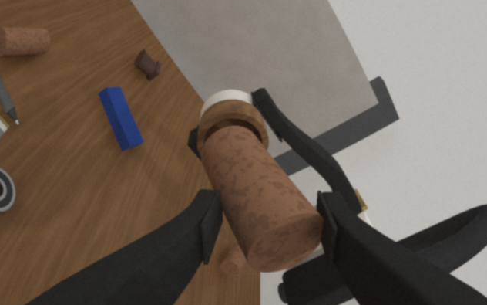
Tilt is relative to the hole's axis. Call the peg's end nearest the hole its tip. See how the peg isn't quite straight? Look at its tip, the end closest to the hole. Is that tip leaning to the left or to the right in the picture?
Left
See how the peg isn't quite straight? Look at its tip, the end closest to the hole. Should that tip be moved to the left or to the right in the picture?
Right
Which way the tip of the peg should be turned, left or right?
It should be turned to the right.
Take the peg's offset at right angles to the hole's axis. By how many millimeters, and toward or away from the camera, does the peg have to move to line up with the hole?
1.4 mm away from the camera.
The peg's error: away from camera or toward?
Toward the camera.
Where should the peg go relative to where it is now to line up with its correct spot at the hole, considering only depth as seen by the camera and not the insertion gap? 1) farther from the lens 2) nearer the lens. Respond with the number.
1
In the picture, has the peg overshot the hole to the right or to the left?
It has overshot to the left.
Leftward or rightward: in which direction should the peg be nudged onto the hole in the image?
Rightward
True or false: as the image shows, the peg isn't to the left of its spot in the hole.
False
